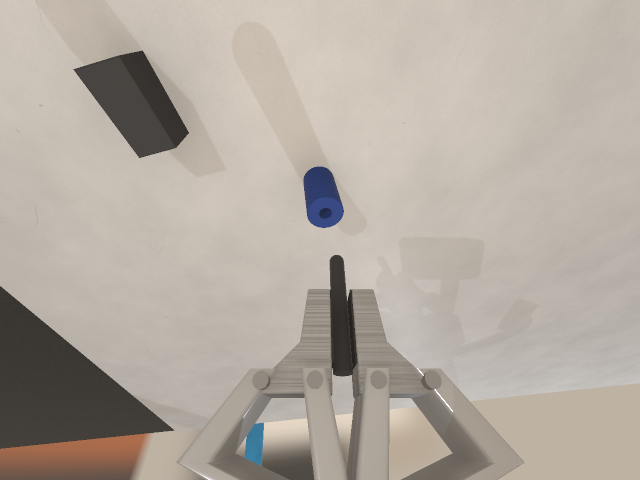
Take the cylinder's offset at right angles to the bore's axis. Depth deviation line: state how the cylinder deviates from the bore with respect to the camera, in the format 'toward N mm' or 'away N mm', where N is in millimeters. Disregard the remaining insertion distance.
away 1.0 mm
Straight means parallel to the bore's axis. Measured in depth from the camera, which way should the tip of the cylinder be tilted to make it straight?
Away from the camera
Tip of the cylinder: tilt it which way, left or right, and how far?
7° to the left
